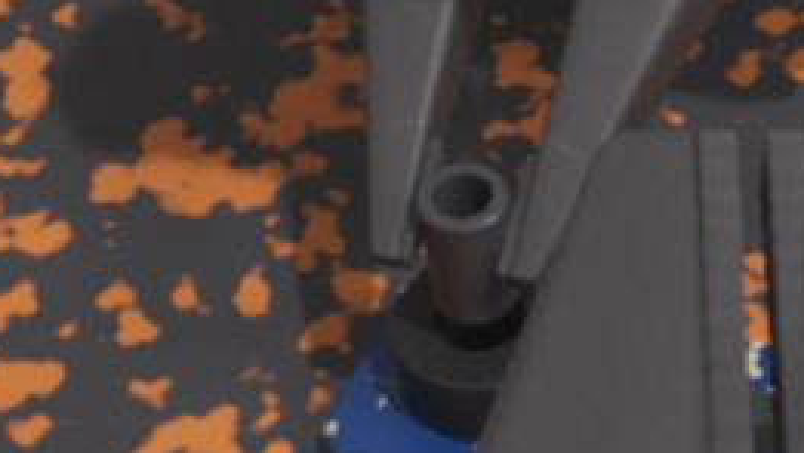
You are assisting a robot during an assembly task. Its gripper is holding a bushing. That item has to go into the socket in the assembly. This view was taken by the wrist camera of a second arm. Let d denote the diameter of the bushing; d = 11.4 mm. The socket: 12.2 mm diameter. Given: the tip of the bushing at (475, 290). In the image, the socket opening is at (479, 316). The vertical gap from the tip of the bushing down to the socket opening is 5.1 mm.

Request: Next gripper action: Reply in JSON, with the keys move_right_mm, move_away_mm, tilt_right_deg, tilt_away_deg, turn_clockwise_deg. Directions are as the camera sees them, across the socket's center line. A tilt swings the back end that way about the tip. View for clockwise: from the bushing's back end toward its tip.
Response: {"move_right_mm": 0.0, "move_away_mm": -0.1, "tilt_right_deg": 0, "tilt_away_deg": 0, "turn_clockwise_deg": 0}

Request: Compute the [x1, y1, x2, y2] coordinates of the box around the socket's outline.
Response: [433, 281, 525, 352]

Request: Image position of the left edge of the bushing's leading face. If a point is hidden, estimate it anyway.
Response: (432, 296)

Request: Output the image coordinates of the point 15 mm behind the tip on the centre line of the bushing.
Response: (464, 212)

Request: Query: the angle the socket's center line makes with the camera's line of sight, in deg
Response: 40°

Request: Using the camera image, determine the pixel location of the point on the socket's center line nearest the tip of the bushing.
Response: (476, 290)

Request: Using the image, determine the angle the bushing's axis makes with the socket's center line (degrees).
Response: 0°
